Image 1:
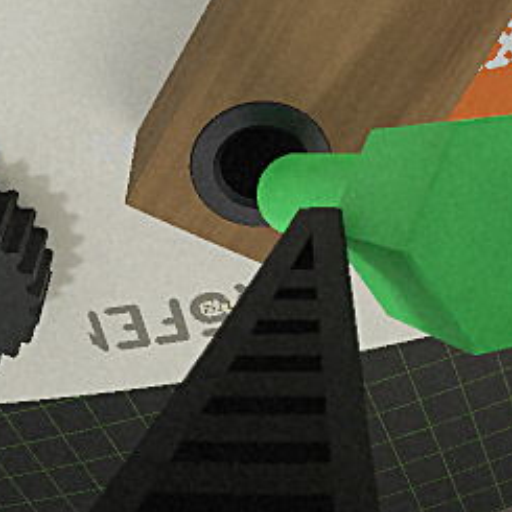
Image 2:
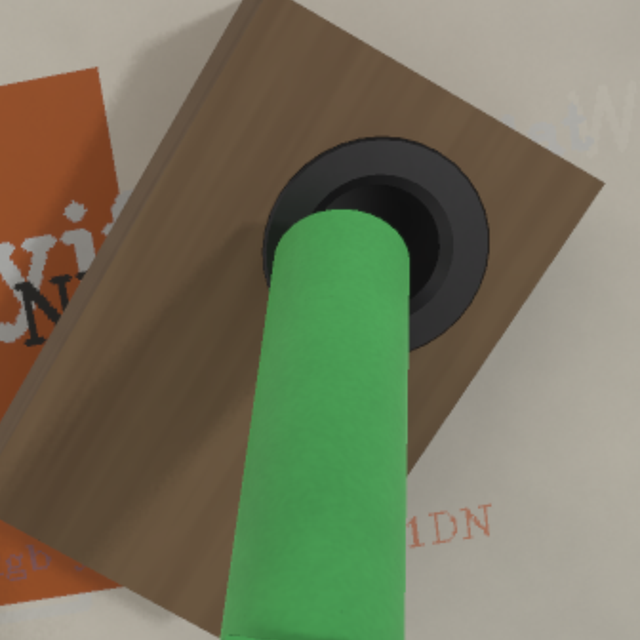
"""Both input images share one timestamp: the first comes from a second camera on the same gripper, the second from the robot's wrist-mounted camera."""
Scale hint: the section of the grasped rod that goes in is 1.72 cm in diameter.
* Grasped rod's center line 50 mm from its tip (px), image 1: [377, 208]
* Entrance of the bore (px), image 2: [376, 250]
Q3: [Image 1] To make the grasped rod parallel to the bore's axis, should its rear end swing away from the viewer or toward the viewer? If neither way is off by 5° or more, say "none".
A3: Away
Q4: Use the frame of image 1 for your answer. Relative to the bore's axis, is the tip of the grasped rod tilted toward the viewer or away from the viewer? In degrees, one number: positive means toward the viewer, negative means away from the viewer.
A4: -26.3
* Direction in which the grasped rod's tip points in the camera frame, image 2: [0.22, -0.65, 0.72]
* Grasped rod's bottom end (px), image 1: [298, 194]
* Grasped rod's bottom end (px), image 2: [340, 264]
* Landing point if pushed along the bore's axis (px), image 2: [325, 250]
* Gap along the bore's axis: 12.0 mm
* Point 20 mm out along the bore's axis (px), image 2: [408, 275]
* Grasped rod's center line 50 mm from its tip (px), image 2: [318, 553]
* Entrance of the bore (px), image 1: [261, 167]
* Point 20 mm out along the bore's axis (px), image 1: [266, 215]
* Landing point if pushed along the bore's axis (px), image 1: [293, 166]
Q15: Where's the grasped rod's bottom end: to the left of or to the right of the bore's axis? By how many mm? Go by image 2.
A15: Left, 6.9 mm
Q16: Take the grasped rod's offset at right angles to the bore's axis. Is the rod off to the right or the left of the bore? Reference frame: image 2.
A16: It's off to the left.
